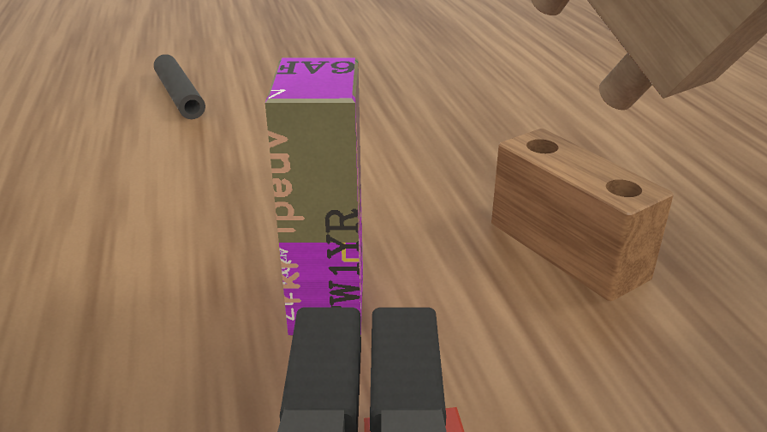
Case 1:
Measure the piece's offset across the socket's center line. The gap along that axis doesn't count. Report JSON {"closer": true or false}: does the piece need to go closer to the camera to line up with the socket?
{"closer": false}
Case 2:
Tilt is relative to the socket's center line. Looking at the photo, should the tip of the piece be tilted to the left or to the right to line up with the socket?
To the right.
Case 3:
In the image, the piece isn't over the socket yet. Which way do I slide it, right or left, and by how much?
Right, 4.6 mm
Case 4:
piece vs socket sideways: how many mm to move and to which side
4.6 mm, right
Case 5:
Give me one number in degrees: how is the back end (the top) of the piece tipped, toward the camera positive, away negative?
+21.0°
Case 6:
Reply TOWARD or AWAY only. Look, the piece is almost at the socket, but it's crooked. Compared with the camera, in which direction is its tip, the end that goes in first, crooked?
AWAY
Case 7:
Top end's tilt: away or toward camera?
toward
